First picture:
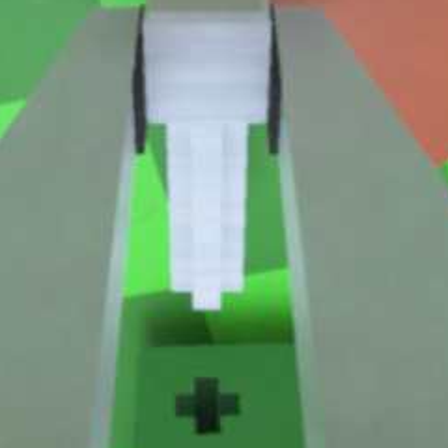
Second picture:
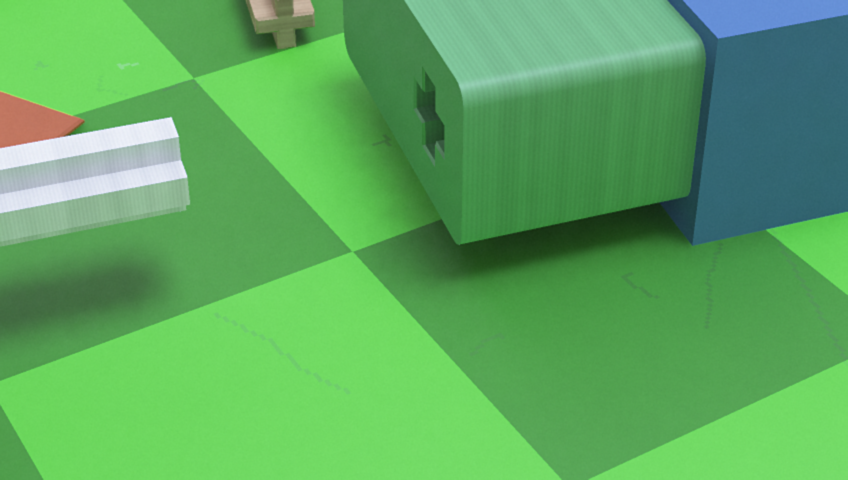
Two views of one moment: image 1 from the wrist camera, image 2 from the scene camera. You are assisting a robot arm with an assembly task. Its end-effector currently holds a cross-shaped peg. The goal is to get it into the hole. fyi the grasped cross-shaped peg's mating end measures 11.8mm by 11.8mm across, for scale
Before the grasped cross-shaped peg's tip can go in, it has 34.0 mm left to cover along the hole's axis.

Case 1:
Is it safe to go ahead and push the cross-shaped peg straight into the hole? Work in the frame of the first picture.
Yes. It's lined up and straight, so slide it straight in.
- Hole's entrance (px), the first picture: (207, 403)
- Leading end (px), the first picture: (207, 280)
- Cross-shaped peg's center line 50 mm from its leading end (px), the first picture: (207, 36)
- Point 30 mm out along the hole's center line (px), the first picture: (207, 296)
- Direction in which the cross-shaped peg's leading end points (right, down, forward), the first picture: [0.00, 0.84, 0.55]
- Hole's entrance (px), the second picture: (428, 117)
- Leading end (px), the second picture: (178, 164)
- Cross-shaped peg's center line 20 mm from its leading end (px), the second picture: (22, 193)
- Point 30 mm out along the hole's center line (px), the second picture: (209, 158)
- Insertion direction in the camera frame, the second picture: [0.95, -0.20, 0.25]
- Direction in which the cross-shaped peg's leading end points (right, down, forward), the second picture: [0.95, -0.20, 0.25]
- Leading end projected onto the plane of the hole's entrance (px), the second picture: (428, 116)
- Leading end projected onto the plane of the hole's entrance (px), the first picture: (207, 403)
